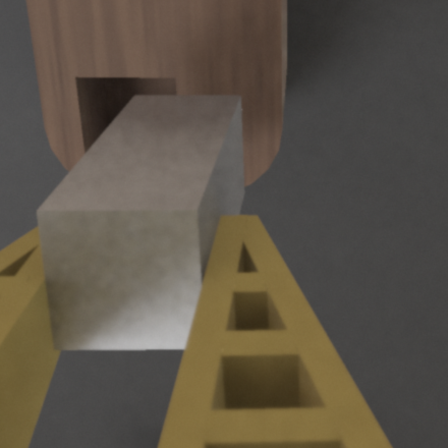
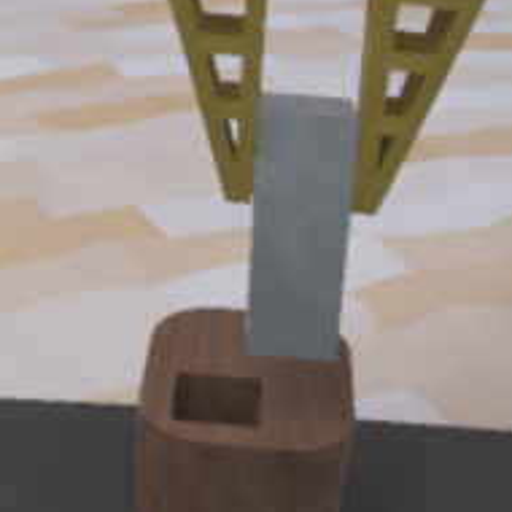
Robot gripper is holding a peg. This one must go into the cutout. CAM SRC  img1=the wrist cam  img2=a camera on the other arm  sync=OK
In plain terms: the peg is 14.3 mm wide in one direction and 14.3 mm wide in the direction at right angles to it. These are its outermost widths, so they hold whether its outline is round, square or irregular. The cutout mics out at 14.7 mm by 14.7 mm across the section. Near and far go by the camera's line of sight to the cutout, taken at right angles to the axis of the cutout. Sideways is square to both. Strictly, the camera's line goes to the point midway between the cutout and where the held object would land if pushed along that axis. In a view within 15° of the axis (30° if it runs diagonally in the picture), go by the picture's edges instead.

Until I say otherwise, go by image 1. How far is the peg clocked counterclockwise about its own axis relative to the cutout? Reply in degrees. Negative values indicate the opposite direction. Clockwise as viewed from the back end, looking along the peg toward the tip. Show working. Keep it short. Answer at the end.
Across its tip, its midline runs from (138, 145) to (242, 145)
Matched to the cutout, that would run from (138, 144) to (242, 145)
So it's rolled about 1° counterclockwise
So: 1
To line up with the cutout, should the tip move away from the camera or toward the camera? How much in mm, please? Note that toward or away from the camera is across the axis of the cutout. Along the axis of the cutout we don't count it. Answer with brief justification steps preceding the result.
Image 1: tip at (190, 145), cutout at (129, 122)
Image 2: tip at (289, 339), cutout at (216, 398)
Let g be the gap along the axis, d the offset away from image 1's camera, and s the offset to the right in image 1
s ≈ 9.2 mm
In image 1 it looks -0.7 mm out along the axis: 0.46 g + 0.89 d - 0.07 s = -0.7
In image 2 it looks 10.6 mm out along the axis: 0.83 g - 0.5 d - 0.23 s = 10.6
Solving: g = 11.7 mm, d = -6.1 mm
So: 6.1 mm away
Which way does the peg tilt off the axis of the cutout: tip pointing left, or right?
Right
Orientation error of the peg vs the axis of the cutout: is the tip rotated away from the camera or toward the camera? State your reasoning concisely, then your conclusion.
If it were straight, the peg would be seen about 27° from end-on
It's seen about 21° from end-on
Its back end leans 27 - 21 = 6° toward the camera, so its tip points away from the camera
So: Away
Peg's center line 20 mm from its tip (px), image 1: (162, 202)
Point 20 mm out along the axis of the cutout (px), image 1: (98, 186)
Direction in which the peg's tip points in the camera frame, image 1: [-0.01, -0.30, 0.95]
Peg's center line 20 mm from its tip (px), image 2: (299, 220)
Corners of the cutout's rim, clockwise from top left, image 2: (176, 371), (262, 379), (259, 428), (168, 419)
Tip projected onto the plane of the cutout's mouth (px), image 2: (282, 399)
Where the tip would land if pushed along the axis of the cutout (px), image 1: (201, 111)
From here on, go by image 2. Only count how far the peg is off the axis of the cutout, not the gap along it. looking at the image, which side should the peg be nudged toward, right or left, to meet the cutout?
left
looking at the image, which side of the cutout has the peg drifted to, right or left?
right
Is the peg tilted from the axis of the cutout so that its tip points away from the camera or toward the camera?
Toward
